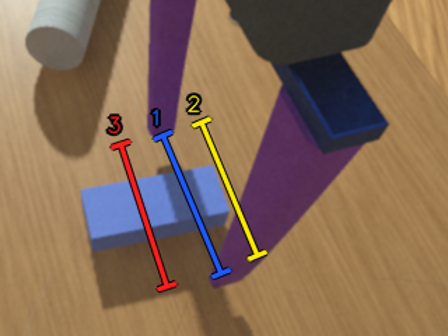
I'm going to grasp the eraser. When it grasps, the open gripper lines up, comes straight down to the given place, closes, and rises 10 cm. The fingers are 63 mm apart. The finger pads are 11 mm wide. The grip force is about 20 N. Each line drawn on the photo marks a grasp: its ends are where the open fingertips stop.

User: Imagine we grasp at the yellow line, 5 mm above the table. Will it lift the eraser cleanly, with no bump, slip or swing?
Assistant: No.
